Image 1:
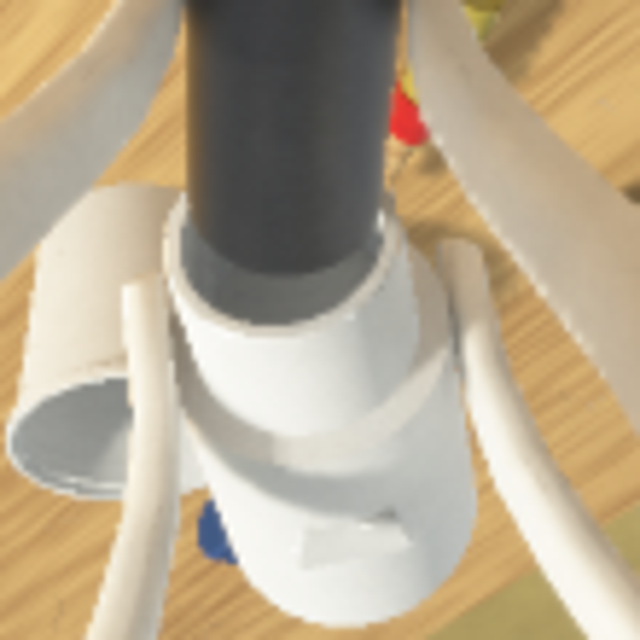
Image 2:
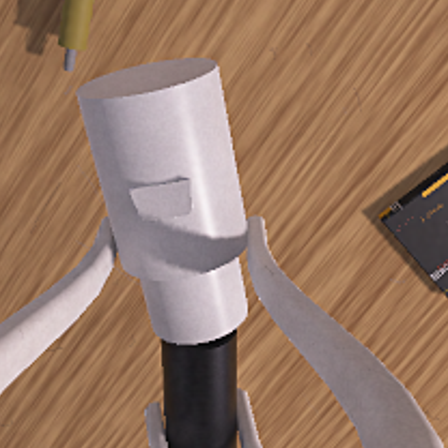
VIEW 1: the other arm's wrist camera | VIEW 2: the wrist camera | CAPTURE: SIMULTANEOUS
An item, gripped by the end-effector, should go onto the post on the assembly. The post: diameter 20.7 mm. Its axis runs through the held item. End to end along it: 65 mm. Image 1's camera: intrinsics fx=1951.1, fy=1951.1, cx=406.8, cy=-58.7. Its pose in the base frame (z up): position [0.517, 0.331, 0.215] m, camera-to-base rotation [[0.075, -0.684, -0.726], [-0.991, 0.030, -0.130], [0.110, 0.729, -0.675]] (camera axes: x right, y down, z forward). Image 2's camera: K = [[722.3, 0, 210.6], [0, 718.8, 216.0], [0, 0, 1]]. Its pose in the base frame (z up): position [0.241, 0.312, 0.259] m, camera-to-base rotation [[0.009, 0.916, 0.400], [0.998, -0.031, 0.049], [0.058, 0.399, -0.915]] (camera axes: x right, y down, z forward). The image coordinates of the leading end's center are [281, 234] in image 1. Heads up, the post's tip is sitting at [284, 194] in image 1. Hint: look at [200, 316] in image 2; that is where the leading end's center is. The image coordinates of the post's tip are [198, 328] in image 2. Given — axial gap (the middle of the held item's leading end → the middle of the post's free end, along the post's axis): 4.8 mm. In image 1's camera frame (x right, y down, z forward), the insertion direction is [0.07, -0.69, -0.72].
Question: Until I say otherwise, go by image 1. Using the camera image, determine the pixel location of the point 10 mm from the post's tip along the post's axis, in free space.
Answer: [282, 248]

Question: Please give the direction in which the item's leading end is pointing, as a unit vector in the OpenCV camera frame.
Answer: [-0.10, -0.66, -0.75]

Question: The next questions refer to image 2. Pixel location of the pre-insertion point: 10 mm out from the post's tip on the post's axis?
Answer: [198, 296]

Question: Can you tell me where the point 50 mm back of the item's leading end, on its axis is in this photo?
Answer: [160, 139]

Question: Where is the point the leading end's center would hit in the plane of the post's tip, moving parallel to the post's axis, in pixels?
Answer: [200, 332]

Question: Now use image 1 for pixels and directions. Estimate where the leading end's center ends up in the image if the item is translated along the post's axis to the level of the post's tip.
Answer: [282, 208]

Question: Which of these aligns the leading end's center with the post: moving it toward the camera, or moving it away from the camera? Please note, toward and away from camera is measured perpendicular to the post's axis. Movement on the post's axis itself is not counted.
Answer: Away

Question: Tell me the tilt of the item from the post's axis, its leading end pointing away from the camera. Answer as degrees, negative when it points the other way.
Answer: -2

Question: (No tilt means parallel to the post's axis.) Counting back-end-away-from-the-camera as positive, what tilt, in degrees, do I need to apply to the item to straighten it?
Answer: -2 degrees
